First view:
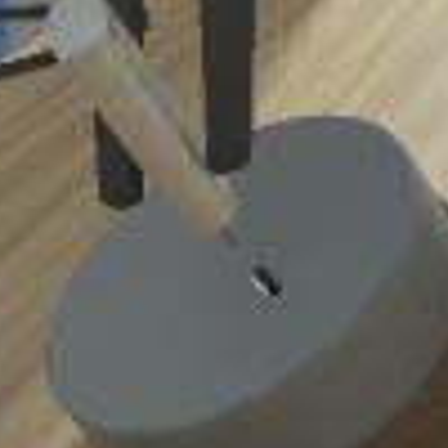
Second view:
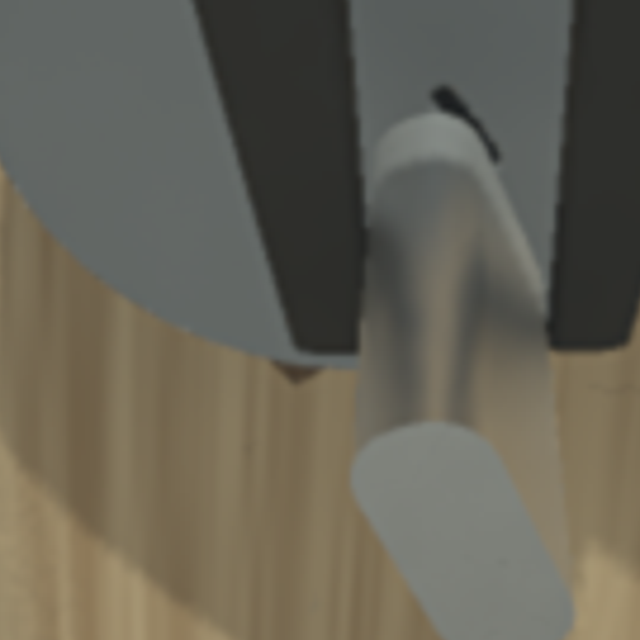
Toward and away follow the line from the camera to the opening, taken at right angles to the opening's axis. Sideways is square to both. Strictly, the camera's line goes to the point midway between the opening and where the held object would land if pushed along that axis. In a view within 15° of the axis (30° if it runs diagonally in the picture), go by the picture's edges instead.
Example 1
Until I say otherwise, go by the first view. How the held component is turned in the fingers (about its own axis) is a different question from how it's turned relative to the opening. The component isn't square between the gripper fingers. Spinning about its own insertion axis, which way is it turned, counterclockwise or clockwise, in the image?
counterclockwise

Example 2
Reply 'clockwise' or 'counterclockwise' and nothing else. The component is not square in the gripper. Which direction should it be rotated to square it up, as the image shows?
clockwise

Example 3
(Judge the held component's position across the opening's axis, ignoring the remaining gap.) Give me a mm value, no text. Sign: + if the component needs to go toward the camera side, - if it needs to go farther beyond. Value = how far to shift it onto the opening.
2

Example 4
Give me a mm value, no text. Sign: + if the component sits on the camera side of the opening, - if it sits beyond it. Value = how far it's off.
-2

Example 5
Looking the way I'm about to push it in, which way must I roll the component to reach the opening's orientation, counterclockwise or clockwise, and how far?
Counterclockwise, 12°.

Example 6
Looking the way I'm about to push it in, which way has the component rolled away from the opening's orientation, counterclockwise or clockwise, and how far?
Clockwise, 12°.
